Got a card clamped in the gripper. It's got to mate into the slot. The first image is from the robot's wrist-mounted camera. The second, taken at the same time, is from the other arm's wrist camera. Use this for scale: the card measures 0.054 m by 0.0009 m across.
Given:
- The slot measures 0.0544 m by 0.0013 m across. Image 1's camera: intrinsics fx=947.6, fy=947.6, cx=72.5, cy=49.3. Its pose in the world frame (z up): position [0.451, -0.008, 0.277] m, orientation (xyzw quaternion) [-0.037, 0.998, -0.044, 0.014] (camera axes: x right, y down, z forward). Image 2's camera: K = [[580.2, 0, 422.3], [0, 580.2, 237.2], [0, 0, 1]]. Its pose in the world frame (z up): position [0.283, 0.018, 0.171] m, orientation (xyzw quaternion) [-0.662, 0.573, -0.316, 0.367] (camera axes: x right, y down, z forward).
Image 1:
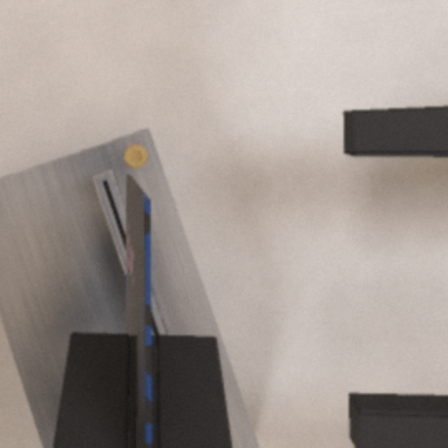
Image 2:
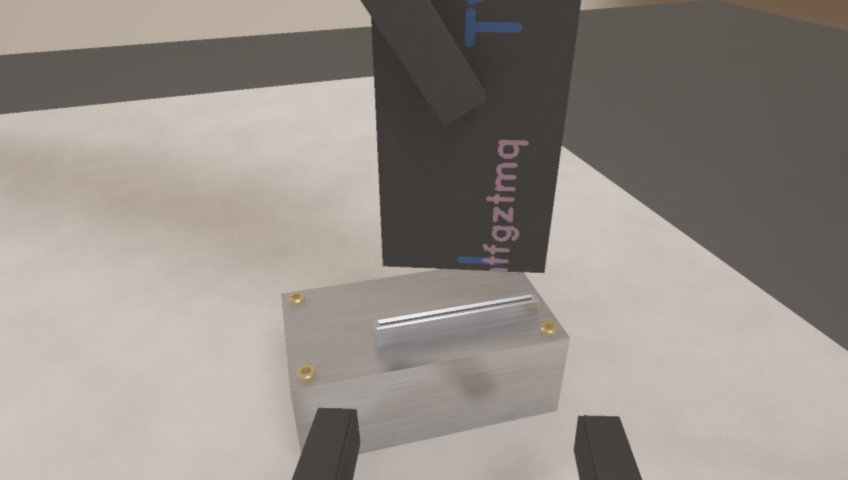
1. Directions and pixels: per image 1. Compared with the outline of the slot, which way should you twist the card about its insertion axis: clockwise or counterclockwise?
Twist it counterclockwise.
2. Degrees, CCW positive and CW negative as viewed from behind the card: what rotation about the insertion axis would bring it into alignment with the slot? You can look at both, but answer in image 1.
19°
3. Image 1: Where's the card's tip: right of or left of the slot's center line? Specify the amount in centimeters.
left, 0.37 cm
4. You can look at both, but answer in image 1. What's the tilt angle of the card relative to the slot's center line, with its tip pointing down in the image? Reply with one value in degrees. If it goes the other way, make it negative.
0
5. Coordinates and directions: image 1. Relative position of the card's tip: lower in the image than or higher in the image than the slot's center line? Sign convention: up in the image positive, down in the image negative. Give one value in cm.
0.10
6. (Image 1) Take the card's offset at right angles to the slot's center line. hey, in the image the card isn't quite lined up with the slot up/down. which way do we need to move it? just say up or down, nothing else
down
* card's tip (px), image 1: (127, 294)
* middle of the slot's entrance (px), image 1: (141, 288)
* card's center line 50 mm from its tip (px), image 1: (137, 343)
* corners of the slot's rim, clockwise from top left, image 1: (103, 185), (108, 183), (180, 394), (174, 395)
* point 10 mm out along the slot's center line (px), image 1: (143, 295)
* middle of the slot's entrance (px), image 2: (458, 309)
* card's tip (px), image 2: (462, 269)
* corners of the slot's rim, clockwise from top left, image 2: (382, 321), (528, 296), (530, 298), (383, 323)
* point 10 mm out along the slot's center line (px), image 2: (459, 285)
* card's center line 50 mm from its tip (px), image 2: (468, 127)
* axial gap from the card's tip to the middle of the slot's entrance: 1.42 cm
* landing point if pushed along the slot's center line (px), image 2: (461, 302)
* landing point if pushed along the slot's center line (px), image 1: (126, 284)
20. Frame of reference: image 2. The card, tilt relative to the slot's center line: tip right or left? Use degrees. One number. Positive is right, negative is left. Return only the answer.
0
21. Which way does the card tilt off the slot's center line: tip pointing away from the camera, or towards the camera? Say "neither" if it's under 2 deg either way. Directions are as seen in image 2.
neither
